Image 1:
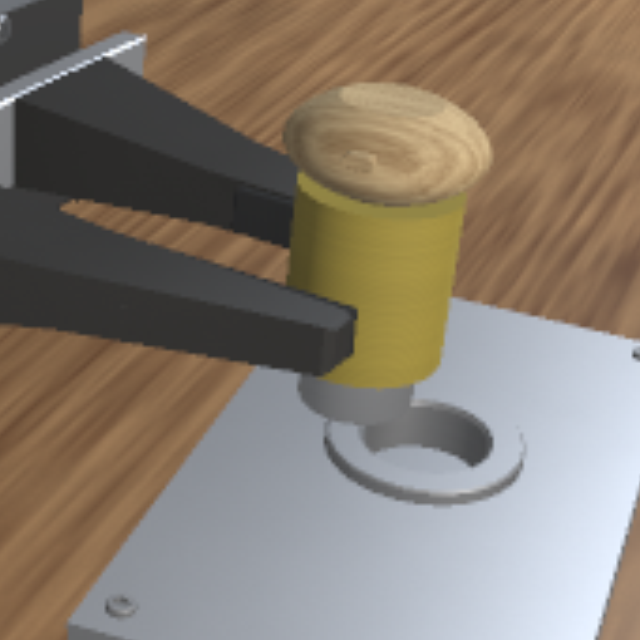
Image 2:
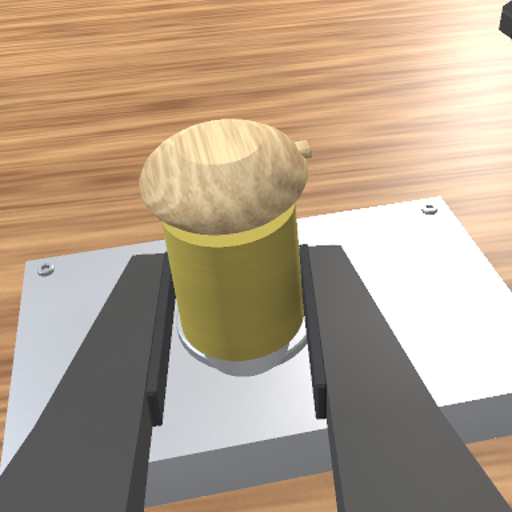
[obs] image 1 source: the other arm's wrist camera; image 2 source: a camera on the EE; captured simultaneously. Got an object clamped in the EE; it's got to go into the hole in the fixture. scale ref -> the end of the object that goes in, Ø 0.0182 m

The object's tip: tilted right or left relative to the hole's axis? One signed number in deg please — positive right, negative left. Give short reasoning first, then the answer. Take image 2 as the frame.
Tip at (246, 344)
30 mm back along its center line: (231, 230)
If it were straight, that would be at (237, 229)
The difference has a component of 6.4 px left
At about 5.26 px/mm, that's 6.4 / 5.26 = 1.2 mm
Its top leans asin(1.2 / 30) = 2° that way, so its tip points right
=> 2
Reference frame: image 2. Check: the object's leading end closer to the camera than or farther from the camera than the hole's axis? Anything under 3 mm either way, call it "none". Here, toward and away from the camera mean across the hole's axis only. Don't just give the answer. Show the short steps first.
Image 2: tip at (246, 344), hole at (245, 311)
Image 1: tip at (354, 397), hole at (425, 435)
Let g be the gap along the axis, d the offset away from image 2's camera, and s the offset to the right in image 2
s ≈ -0.3 mm
In image 2 it looks -6.8 mm out along the axis: 0.73 g + 0.68 d = -6.8
In image 1 it looks 4.4 mm out along the axis: 0.85 g - 0.16 d - 0.5 s = 4.4
Solving: g = 2.6 mm, d = -12.8 mm
=> closer
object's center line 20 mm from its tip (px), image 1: (369, 283)
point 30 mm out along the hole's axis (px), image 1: (449, 263)
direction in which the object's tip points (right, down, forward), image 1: [-0.13, 0.83, 0.55]
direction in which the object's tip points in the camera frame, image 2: [0.10, 0.87, 0.49]
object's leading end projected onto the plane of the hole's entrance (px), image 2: (247, 353)
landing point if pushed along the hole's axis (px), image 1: (353, 410)
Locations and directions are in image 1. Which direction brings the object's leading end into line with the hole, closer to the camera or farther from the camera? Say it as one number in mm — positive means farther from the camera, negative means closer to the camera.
-4.5
